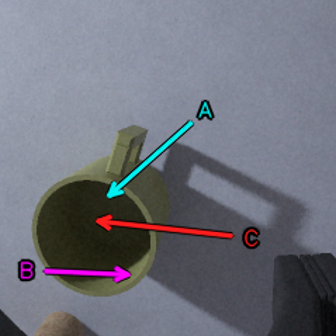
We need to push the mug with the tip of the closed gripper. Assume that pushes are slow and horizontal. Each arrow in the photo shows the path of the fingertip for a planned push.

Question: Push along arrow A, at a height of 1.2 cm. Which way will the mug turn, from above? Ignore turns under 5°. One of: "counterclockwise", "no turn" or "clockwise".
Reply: counterclockwise
